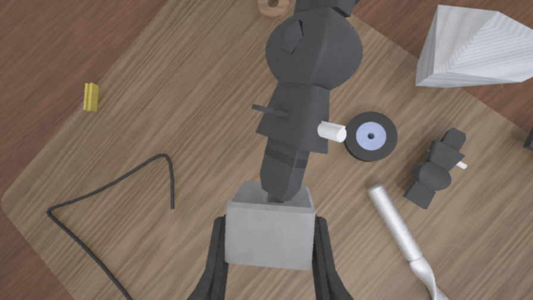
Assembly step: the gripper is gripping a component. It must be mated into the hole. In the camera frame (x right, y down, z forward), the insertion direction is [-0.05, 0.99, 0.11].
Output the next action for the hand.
Swing the component's back end 10.4 degrees to the left, pivoting on its tip. Turn it 41.7 degrees clockwise, as seen from its back end. Move the component 10 mm further from the camera. Then guide it straight in.

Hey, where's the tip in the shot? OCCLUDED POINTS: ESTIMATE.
(275, 194)

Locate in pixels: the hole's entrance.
(275, 194)

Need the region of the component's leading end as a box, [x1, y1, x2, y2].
[261, 188, 290, 201]

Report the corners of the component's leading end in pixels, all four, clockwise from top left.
(261, 188), (270, 188), (290, 201), (281, 201)

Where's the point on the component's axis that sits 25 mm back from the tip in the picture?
(297, 107)

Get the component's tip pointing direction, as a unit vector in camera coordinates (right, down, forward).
[-0.23, 0.96, 0.14]

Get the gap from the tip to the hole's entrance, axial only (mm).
3

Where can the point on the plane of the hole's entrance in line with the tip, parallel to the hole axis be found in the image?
(274, 204)

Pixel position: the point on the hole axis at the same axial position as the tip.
(275, 185)
